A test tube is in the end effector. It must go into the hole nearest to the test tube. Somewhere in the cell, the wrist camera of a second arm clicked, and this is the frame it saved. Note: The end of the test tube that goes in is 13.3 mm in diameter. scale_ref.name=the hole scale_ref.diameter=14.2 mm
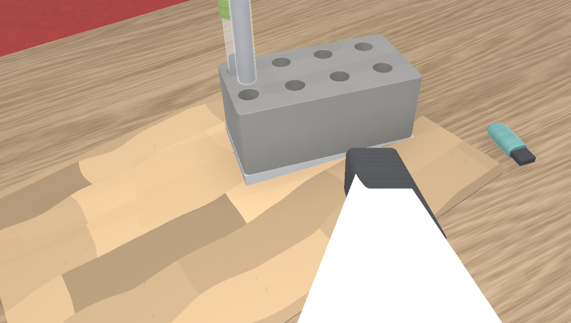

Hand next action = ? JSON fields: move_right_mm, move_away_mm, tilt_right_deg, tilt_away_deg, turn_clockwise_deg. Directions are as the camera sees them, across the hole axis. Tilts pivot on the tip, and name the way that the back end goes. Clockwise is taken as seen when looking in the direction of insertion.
{"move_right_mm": -0.1, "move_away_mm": 0.0, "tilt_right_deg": 0, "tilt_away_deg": 0, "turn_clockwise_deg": 0}
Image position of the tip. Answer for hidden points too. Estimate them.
(247, 80)
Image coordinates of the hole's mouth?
(248, 94)
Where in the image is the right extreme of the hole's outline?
(258, 93)
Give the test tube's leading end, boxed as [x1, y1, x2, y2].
[238, 76, 256, 85]
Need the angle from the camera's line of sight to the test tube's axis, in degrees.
58
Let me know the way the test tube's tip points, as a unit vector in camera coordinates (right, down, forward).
[0.03, 0.75, 0.66]
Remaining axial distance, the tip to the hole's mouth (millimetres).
11 mm
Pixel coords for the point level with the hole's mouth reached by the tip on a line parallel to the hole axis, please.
(248, 94)
